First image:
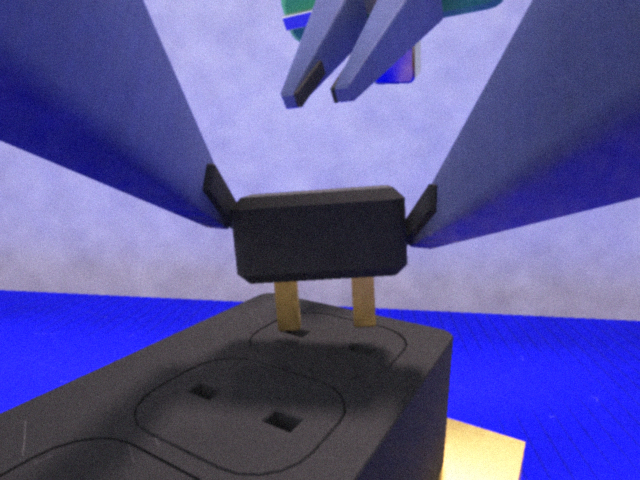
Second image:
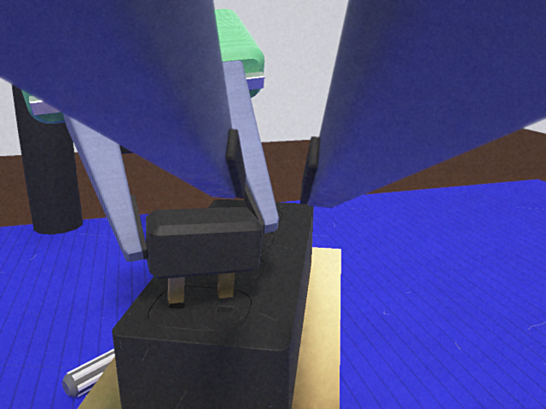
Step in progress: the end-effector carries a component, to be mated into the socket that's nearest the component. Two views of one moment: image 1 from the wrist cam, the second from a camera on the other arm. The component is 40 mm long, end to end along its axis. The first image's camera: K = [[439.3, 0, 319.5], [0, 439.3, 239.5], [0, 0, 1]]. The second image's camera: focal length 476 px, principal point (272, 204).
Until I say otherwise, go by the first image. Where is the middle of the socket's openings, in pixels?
(327, 339)
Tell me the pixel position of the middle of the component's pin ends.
(327, 327)
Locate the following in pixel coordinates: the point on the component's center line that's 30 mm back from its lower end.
(319, 225)
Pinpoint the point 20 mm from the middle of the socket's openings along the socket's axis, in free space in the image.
(328, 274)
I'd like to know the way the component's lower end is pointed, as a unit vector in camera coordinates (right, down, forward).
[0.07, 0.98, 0.16]
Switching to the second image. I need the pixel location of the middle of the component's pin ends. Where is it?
(200, 298)
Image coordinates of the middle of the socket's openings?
(200, 306)
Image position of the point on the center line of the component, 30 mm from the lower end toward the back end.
(204, 237)
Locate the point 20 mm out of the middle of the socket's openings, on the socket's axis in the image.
(198, 266)
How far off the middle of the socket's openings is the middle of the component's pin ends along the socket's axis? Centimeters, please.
0.40 cm
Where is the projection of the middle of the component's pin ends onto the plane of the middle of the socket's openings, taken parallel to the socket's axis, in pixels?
(201, 306)
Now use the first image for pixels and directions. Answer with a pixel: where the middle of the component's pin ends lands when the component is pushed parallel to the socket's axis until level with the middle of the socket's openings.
(327, 339)
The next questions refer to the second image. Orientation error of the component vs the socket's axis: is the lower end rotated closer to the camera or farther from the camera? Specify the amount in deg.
farther, 2 deg
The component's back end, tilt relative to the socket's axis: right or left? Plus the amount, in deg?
right, 5 deg
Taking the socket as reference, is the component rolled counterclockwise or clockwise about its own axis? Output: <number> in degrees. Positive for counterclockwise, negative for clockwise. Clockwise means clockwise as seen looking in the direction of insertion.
28
